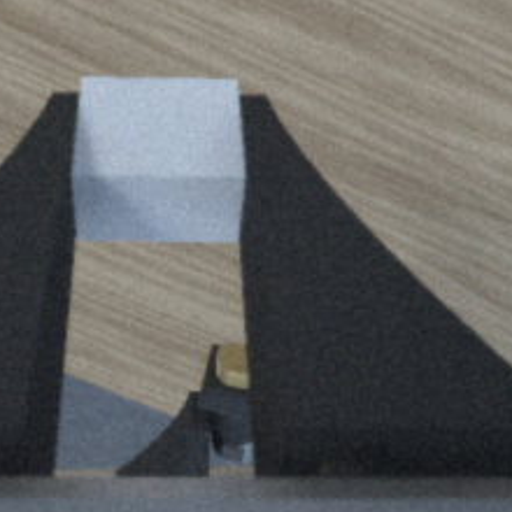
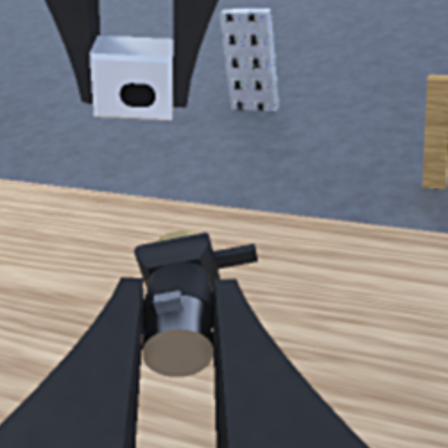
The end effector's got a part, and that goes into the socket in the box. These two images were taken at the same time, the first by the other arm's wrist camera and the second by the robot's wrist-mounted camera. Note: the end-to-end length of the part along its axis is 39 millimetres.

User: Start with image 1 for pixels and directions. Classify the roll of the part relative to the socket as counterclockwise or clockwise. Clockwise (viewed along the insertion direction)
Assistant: counterclockwise
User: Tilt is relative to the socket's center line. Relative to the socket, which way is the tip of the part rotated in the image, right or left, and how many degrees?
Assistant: Left, 3.1 degrees
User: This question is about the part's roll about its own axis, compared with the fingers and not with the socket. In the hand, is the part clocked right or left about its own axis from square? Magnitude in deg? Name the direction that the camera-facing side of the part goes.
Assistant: 14.4° left
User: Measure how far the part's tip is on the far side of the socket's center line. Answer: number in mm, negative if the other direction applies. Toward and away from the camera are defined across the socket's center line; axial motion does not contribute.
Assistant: 8.8
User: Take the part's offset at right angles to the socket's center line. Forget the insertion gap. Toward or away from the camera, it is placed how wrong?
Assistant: Too far away from the camera
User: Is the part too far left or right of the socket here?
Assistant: right
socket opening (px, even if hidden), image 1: (169, 186)
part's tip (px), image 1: (241, 358)
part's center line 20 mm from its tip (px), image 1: (239, 402)
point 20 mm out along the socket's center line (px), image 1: (167, 255)
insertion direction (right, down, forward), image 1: [0.02, -0.73, -0.68]
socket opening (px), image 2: (137, 95)
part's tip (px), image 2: (179, 243)
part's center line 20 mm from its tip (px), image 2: (178, 295)
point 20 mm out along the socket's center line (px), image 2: (130, 123)
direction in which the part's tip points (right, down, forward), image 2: [-0.02, -0.59, 0.81]
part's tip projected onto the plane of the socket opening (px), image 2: (192, 117)
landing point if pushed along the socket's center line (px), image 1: (269, 157)
